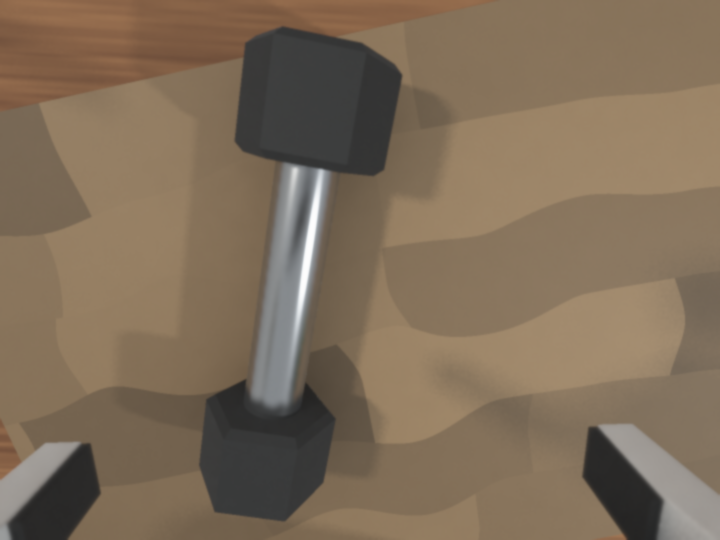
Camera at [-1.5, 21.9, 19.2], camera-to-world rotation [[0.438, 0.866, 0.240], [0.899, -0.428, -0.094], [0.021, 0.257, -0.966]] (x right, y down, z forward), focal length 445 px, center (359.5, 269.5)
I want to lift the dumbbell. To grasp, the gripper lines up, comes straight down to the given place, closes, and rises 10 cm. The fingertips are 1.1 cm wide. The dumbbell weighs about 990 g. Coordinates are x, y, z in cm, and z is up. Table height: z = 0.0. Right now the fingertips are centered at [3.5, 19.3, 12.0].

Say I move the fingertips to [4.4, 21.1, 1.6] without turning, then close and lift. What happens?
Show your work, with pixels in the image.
Open fingertips: [285, 295] and [505, 289]
Their height above the table: 1.6 cm
Way in: a finger hits the dumbbell at [278, 325].
Answer: A finger hits the dumbbell on the way in.

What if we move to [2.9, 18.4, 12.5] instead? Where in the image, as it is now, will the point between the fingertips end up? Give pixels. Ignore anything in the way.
[281, 470]

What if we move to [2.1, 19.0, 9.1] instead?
[307, 342]

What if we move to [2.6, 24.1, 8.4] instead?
[500, 262]
